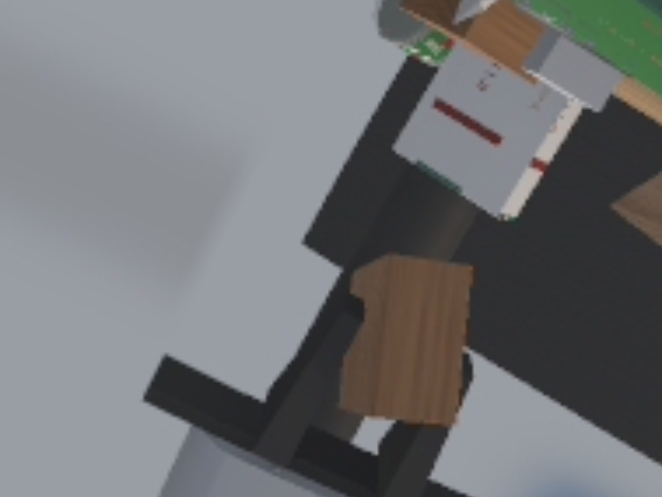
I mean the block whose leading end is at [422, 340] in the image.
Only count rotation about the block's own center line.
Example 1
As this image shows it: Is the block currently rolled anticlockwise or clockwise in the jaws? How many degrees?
anticlockwise, 19 degrees
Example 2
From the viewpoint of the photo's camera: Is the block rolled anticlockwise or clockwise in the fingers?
anticlockwise
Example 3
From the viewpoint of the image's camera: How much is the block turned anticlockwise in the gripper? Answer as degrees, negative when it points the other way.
19
